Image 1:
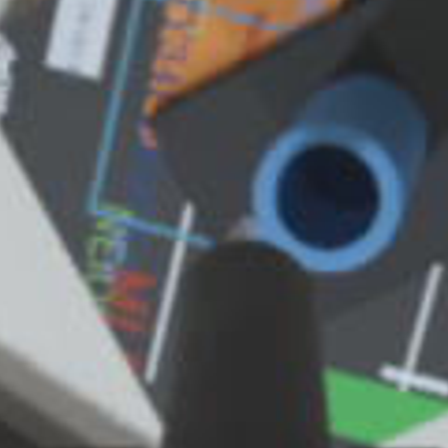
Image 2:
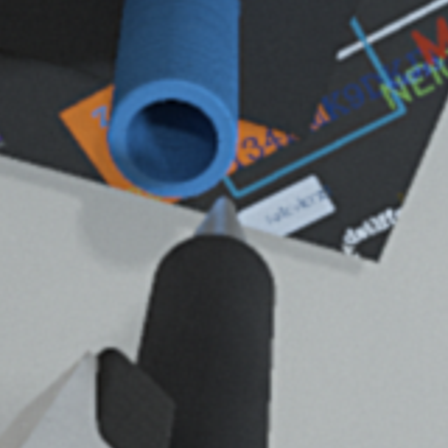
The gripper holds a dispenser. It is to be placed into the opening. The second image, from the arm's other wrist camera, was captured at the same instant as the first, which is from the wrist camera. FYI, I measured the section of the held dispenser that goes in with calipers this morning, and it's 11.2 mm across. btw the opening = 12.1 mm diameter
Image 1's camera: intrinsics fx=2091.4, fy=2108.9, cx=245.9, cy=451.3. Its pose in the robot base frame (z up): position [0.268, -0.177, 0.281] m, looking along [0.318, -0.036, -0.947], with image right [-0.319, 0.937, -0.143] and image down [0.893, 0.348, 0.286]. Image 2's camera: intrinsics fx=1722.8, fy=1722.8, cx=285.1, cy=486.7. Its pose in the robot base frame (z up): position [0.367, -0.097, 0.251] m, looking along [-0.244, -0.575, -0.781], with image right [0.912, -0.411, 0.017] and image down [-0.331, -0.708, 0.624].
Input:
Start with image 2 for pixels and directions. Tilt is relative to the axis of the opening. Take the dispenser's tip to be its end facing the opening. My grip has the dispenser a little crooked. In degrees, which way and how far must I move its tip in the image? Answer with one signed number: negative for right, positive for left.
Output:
2°
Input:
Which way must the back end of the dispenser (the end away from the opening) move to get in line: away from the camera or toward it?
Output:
Away from the camera
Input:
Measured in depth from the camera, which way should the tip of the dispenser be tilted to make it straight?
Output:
Toward the camera
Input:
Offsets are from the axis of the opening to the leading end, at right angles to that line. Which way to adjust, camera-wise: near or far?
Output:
Near.
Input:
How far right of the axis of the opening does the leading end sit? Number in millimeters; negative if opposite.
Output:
7.0
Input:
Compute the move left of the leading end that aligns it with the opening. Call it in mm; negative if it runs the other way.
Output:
7.0
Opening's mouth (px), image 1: (327, 197)
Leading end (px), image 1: (246, 226)
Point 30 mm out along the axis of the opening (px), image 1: (294, 251)
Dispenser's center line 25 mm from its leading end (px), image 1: (246, 299)
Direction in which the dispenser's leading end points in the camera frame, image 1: [0.00, -0.38, 0.93]
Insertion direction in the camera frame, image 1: [0.14, -0.29, 0.95]
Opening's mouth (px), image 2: (172, 141)
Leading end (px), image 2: (224, 206)
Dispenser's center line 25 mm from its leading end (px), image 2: (214, 281)
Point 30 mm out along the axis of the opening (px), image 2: (163, 264)
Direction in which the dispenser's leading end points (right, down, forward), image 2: [0.01, -0.48, 0.87]
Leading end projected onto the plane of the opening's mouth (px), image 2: (225, 172)
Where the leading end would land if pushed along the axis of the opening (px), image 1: (257, 212)
